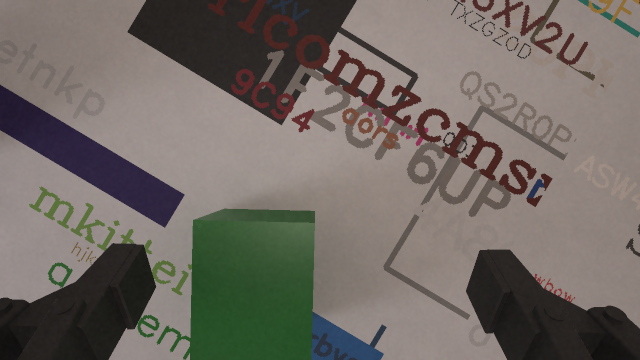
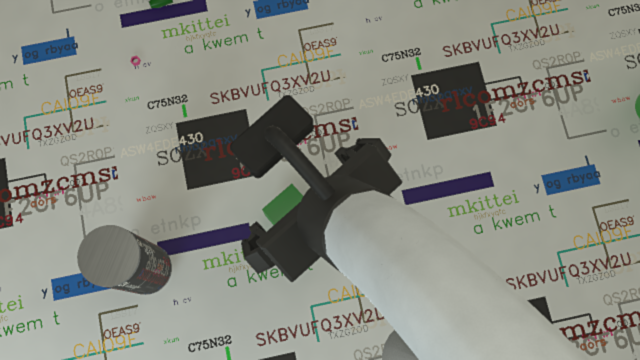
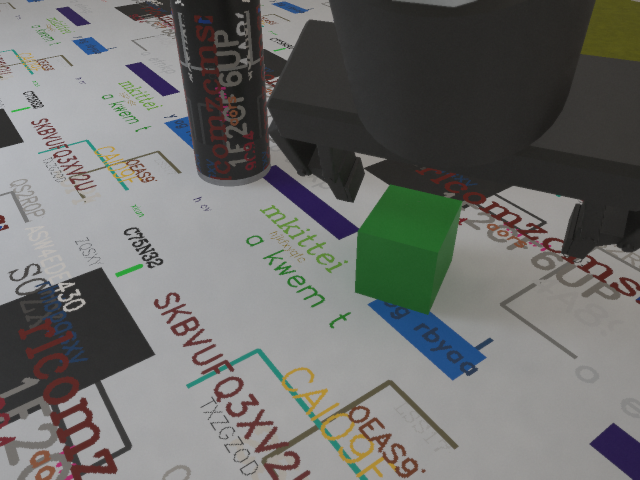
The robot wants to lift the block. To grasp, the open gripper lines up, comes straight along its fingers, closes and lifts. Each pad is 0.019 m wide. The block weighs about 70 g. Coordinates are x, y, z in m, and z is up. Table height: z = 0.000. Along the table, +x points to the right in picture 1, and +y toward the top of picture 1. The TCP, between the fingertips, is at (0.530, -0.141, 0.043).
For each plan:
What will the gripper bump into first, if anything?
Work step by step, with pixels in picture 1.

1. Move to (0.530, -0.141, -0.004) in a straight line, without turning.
Path of the gripper's tip: (312, 268) to (313, 241)
Height above the table: 0.043 m to -0.004 m
After 0.039 m, a finger hits the table at (434, 262).
Answer: The table
